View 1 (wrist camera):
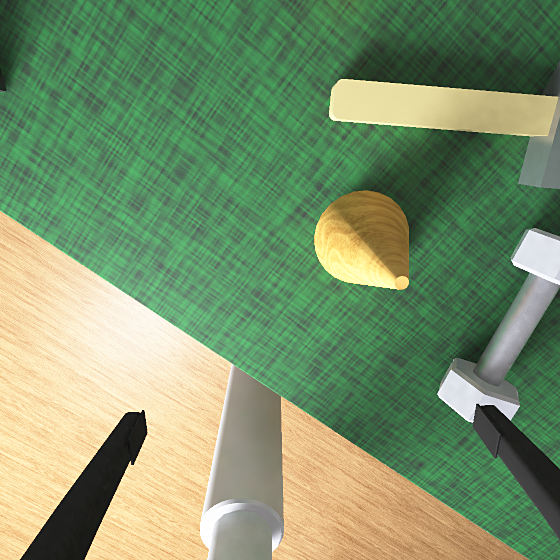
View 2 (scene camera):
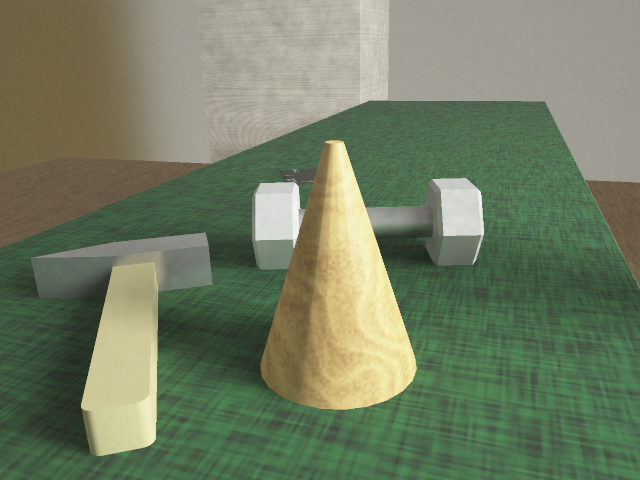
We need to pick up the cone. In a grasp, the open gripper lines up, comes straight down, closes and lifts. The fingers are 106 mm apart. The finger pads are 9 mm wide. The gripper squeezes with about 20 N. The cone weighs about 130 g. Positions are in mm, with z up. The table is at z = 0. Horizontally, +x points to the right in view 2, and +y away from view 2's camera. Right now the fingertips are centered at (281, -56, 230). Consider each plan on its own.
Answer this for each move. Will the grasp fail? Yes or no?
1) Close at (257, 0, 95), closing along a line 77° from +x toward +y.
No
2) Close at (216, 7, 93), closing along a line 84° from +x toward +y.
Yes
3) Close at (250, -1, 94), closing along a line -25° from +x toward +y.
No
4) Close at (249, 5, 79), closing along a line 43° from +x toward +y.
No
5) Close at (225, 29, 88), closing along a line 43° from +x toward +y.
Yes
